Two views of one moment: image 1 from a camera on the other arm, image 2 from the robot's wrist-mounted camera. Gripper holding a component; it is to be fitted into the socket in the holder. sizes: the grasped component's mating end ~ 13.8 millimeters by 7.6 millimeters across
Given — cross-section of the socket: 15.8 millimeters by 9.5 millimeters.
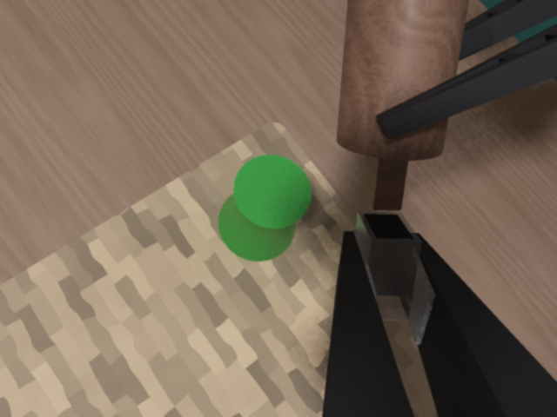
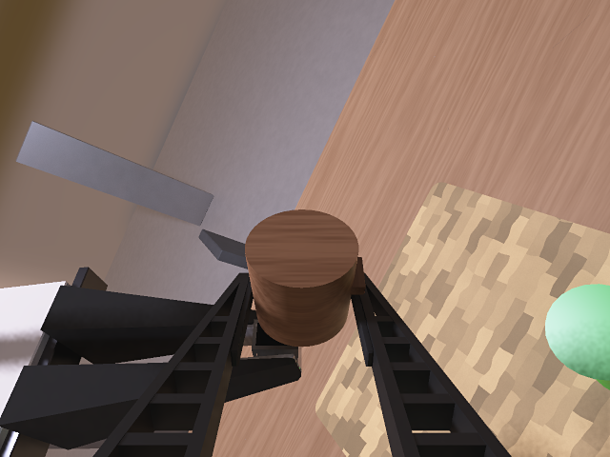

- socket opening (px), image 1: [387, 225]
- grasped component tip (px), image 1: [381, 201]
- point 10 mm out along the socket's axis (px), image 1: [392, 189]
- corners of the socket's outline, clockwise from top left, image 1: [363, 213], [397, 214], [414, 239], [376, 238]
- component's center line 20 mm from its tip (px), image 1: [389, 130]
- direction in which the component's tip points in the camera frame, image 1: [-0.03, 0.92, 0.38]
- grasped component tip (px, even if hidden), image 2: [302, 330]
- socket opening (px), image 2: [277, 333]
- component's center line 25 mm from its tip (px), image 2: [302, 296]
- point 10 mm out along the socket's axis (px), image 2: [275, 321]
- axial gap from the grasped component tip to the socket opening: 3.1 mm
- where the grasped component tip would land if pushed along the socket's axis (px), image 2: [302, 334]
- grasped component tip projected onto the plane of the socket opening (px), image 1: [379, 211]

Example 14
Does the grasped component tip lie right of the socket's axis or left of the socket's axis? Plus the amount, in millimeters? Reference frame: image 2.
9.6 mm right

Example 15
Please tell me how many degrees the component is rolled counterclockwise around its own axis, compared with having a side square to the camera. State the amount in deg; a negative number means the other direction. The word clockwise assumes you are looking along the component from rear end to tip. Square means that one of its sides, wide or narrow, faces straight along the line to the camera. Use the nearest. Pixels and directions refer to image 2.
0

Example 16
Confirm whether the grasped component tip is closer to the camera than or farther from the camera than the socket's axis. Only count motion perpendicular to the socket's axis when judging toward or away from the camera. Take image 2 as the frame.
closer

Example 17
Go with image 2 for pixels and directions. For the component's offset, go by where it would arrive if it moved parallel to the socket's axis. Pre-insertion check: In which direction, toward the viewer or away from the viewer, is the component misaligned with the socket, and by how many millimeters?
Toward the viewer, 0.9 mm

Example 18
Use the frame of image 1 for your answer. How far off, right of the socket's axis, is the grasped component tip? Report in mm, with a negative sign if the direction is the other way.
-2.5

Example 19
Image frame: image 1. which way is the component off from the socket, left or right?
left

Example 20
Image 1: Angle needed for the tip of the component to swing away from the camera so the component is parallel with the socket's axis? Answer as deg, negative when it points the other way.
0
